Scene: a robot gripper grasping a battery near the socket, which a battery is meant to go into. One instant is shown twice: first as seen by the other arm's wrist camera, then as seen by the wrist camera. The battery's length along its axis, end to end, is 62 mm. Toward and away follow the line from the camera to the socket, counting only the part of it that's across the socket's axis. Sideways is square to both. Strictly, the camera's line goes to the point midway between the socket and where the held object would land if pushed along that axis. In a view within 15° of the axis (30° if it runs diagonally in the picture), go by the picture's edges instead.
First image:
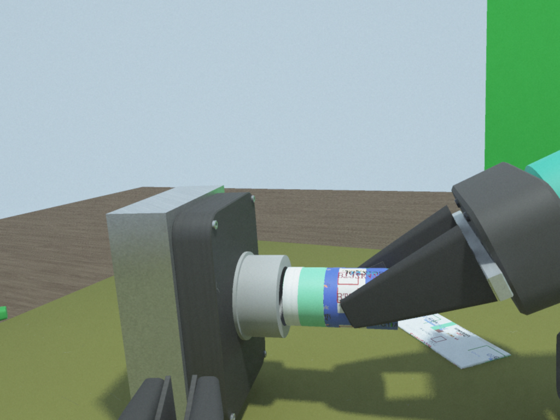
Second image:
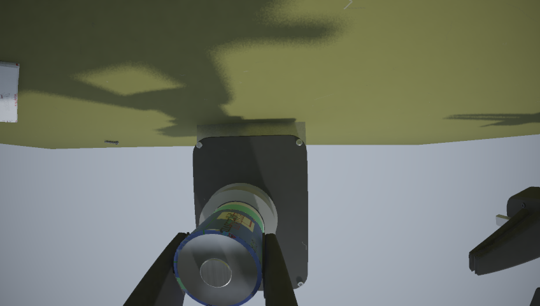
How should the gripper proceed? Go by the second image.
It's lined up and straight, so slide it straight in.
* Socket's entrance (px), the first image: [285, 295]
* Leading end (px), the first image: [288, 296]
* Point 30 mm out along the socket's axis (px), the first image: [337, 297]
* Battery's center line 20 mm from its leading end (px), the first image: [322, 296]
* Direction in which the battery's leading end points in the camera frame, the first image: [-0.97, 0.01, 0.23]
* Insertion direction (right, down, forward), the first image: [-0.97, 0.02, 0.23]
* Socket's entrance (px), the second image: [236, 228]
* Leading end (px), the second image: [236, 228]
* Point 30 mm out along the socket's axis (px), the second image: [229, 244]
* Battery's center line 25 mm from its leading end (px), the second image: [230, 241]
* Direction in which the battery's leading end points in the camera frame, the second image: [-0.01, 0.04, 1.00]
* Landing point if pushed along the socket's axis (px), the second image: [236, 228]
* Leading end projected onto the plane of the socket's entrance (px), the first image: [285, 295]
